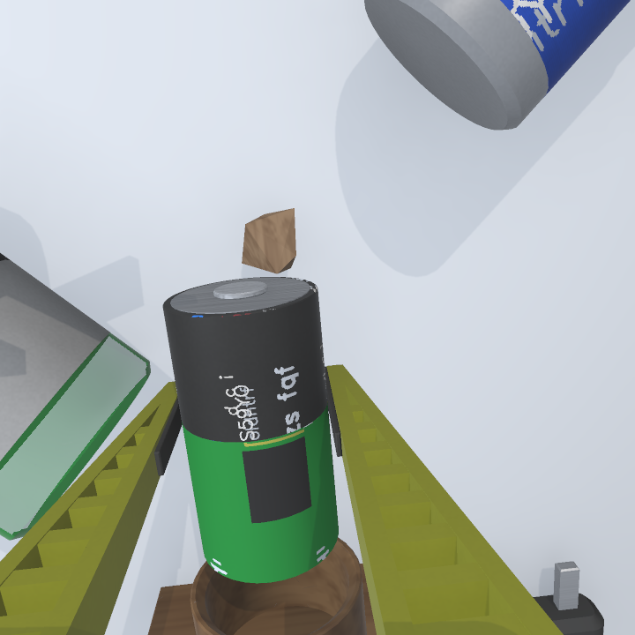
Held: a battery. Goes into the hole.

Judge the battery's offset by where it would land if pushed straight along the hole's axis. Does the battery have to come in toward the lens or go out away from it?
in
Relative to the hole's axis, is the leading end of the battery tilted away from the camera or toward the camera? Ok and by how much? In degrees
0 degrees
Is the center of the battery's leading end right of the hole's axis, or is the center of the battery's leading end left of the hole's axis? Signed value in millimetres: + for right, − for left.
0.1
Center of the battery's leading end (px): (271, 535)
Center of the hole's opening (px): (276, 577)
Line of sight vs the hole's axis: 50 degrees
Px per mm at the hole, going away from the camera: 2.8
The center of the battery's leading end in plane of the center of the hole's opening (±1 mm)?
No
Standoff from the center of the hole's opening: 11.6 mm
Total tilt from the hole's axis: 0 degrees
